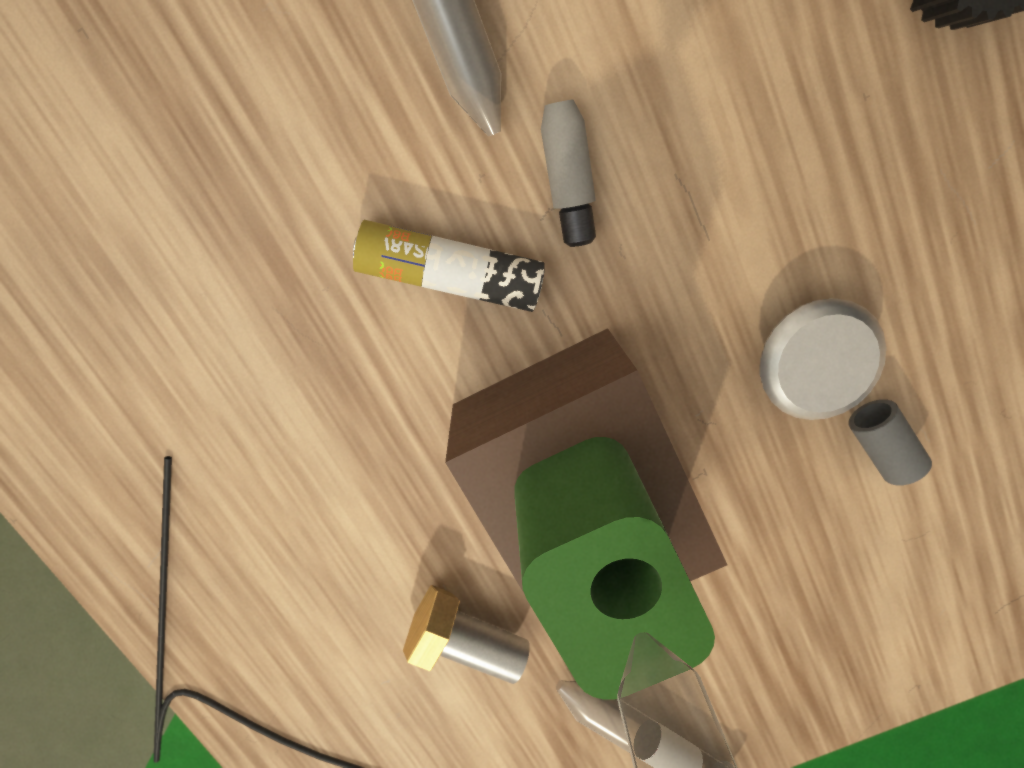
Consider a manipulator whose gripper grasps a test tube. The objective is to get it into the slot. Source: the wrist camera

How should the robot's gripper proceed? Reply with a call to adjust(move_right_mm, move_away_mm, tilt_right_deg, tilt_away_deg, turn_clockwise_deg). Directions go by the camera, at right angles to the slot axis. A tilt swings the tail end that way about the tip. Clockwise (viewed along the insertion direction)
adjust(0.0, 0.1, 0, 0, 0)
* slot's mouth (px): [626, 589]
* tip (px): [642, 640]
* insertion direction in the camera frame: [-0.04, -0.33, 0.94]
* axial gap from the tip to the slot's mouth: 19.0 mm
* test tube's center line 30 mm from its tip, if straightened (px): [678, 751]
